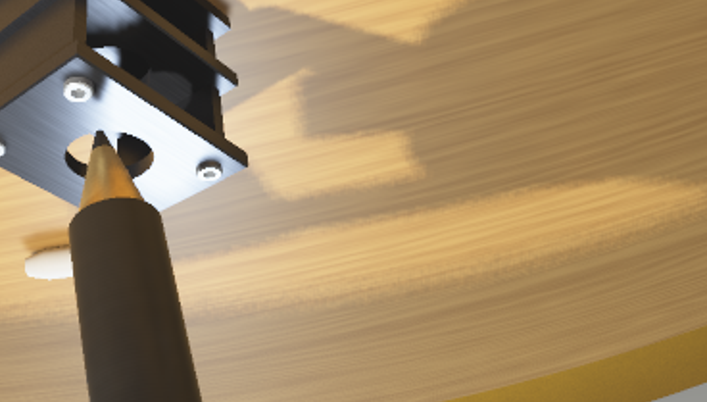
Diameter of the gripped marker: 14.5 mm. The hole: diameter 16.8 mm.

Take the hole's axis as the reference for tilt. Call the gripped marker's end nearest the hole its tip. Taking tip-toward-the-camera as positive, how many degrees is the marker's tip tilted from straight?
-8 degrees
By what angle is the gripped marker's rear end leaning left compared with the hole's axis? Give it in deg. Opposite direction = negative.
-7
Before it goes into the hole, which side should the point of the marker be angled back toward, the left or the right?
It should be angled back toward the right.
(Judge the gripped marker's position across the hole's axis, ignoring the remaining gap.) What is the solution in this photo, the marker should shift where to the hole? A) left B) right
B
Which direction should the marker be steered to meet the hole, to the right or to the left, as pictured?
It should be steered to the right.
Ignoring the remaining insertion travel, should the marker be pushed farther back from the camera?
Yes.
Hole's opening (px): (109, 158)
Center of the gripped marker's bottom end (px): (99, 132)
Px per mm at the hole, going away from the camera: 3.1
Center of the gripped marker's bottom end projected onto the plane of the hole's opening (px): (100, 116)
